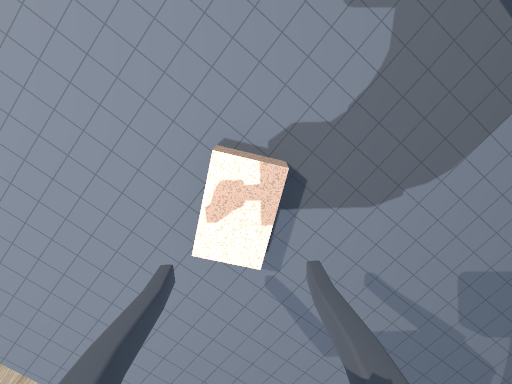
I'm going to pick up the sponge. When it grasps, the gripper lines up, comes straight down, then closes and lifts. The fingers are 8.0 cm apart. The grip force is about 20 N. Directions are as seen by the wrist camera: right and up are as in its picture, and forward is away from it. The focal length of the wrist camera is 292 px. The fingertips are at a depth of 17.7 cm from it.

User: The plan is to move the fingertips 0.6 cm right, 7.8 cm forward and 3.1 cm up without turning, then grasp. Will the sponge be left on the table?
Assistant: Yes

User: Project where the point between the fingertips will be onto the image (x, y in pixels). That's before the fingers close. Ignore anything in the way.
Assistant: [252, 211]

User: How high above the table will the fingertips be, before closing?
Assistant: 1.0 cm

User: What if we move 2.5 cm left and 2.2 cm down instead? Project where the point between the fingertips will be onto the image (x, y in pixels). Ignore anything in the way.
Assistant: [198, 308]

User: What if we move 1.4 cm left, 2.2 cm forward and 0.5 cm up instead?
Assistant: [221, 256]

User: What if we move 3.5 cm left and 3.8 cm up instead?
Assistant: [182, 209]

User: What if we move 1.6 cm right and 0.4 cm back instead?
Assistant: [267, 274]
